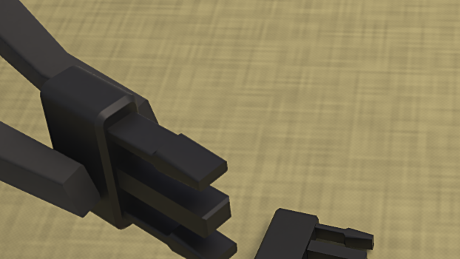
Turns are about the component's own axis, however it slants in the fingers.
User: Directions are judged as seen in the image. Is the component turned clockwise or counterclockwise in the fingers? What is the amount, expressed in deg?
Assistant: 13° clockwise
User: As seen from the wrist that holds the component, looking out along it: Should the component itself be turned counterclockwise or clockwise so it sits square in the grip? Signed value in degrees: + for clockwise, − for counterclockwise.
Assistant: 13
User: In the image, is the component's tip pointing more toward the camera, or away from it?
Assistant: Toward
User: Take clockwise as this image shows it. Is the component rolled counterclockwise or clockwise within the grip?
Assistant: Clockwise
